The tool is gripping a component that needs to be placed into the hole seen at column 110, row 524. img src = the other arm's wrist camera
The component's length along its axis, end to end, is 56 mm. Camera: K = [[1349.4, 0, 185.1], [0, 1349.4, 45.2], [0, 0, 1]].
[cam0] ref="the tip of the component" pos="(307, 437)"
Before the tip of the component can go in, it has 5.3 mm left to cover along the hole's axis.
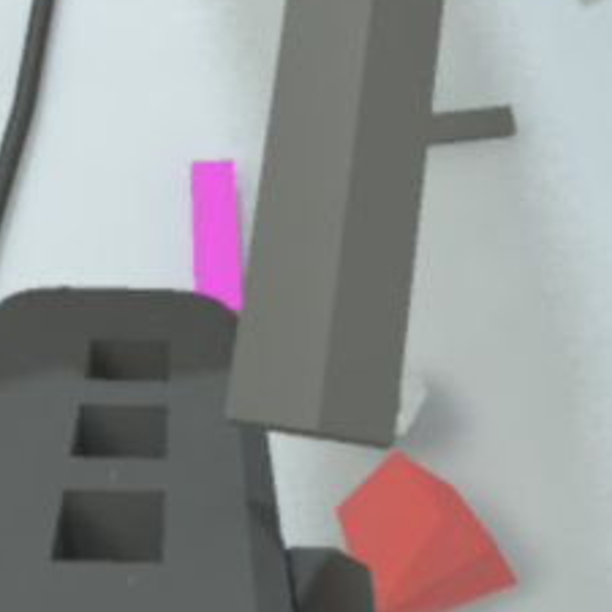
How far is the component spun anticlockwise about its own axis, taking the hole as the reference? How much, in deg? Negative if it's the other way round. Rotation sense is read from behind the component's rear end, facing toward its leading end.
+35.2
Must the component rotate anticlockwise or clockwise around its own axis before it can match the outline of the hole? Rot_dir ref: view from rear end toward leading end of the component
Clockwise
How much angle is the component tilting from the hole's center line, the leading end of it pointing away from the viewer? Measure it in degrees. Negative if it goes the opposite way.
-25.0
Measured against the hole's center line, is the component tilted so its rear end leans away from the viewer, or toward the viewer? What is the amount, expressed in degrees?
Away, 25.0 deg
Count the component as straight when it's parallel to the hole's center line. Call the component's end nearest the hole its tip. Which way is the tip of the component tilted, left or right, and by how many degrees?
Left, 7.1 degrees
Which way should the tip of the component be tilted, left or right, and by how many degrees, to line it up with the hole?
Right, 7.1 degrees
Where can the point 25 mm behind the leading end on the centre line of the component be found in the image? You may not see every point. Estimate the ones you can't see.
(362, 10)
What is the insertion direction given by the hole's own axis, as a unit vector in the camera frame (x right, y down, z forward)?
[-0.02, 0.99, 0.15]
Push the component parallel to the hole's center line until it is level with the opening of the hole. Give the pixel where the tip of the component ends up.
(303, 527)
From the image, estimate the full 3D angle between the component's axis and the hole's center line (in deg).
25.9 deg
